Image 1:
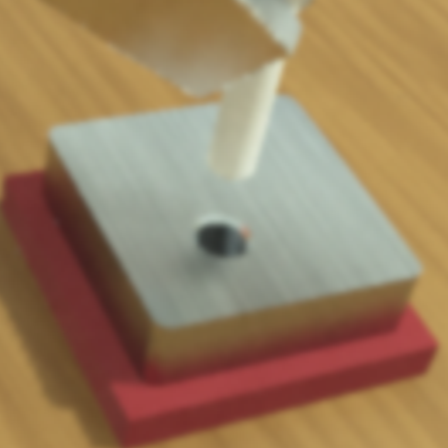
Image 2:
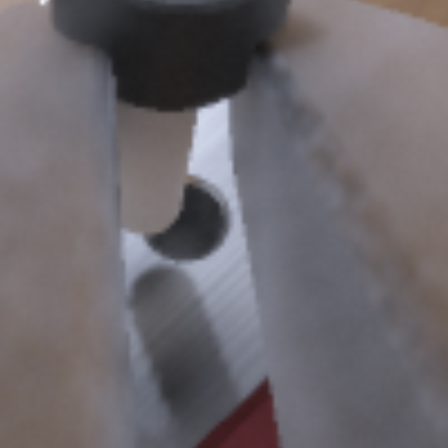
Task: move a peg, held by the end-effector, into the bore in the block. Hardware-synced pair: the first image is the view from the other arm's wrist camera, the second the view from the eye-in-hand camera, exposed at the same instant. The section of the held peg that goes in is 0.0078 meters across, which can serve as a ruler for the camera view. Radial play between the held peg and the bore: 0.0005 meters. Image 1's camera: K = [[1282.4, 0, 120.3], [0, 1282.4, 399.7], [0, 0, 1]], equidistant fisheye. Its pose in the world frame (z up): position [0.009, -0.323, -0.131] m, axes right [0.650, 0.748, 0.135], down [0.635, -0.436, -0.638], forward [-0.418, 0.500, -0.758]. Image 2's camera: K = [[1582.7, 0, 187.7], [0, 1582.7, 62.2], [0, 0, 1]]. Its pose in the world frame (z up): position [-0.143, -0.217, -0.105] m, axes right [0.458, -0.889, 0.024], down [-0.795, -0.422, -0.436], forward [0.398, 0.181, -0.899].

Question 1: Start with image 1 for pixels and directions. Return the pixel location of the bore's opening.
[222, 236]

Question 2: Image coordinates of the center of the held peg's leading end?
[229, 167]

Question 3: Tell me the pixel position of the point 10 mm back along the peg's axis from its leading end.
[241, 121]

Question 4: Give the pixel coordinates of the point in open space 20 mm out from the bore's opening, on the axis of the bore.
[246, 143]

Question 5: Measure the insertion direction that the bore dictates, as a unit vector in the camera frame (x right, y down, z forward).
[-0.14, 0.64, 0.76]

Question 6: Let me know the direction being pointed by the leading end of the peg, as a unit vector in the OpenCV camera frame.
[-0.13, 0.60, 0.79]

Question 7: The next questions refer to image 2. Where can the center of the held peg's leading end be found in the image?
[144, 203]

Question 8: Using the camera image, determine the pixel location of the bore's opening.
[184, 217]

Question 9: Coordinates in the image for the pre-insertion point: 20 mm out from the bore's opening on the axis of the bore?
[189, 148]

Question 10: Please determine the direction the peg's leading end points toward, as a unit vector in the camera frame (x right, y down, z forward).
[-0.07, 0.44, 0.89]

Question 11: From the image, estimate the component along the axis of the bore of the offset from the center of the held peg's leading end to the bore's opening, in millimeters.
10.7

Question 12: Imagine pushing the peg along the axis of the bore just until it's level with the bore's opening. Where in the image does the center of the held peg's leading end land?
[144, 237]

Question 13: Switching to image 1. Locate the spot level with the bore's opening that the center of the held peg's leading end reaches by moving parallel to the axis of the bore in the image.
[217, 215]

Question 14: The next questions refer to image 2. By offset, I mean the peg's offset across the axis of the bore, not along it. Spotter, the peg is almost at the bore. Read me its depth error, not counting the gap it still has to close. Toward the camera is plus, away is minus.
+2.5 mm

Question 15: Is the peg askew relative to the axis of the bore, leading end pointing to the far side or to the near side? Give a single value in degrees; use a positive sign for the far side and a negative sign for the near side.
-1

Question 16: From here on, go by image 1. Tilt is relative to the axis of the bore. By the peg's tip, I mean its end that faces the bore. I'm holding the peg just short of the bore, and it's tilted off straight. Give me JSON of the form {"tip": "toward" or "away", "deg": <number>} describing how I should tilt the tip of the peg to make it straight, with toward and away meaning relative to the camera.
{"tip": "toward", "deg": 3}

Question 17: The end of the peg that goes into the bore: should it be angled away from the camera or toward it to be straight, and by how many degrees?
Toward the camera, 3°

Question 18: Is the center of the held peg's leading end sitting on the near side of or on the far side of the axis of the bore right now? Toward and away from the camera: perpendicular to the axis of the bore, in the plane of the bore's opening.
far side

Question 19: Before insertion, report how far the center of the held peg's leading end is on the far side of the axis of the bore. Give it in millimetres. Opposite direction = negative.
4.9
